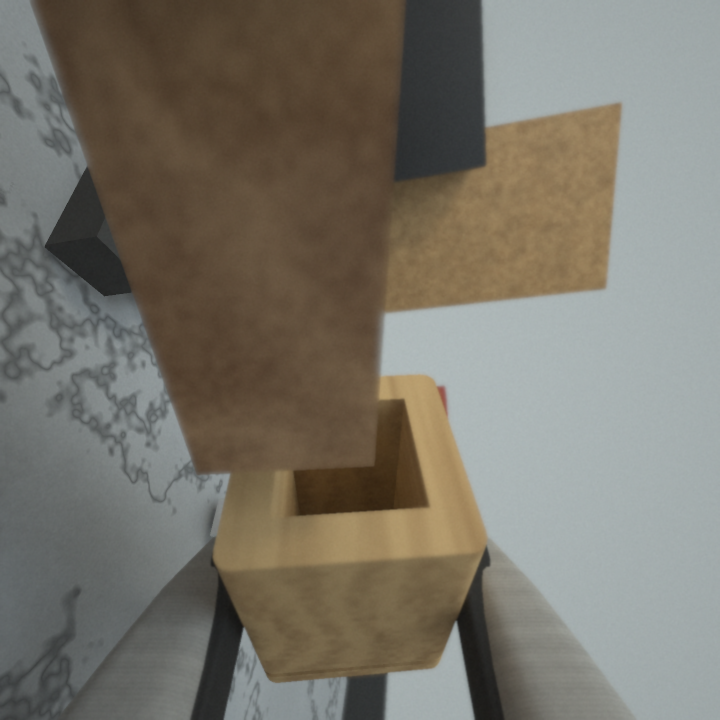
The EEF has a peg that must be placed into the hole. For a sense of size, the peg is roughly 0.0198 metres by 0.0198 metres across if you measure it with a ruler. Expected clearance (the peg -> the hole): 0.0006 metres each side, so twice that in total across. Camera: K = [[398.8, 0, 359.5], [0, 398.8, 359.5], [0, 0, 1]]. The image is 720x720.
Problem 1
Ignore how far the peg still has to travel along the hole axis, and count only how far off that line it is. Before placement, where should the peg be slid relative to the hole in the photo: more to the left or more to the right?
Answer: It should be slid more to the right.

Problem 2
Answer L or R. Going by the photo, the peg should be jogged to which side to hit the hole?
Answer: R

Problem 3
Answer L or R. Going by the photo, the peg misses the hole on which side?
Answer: L
